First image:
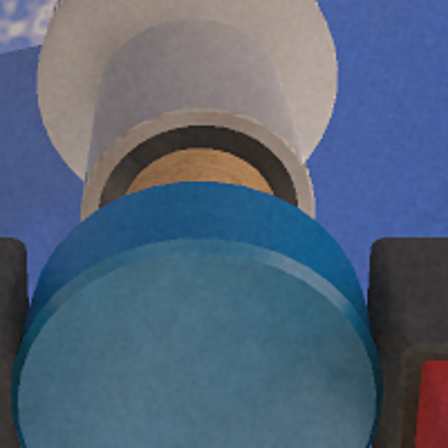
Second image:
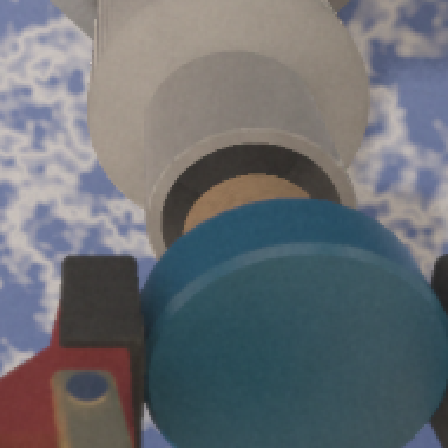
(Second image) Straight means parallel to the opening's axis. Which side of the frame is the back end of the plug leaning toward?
Right
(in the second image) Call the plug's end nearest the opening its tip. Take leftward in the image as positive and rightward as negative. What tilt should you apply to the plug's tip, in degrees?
-2.8°
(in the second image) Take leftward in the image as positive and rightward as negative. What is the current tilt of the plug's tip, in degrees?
2.8°
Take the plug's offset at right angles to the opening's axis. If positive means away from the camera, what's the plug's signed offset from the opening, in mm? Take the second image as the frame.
+0.9 mm
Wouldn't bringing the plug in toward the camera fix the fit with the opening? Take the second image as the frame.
Yes
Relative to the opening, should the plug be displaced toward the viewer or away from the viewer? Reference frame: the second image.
Toward the viewer
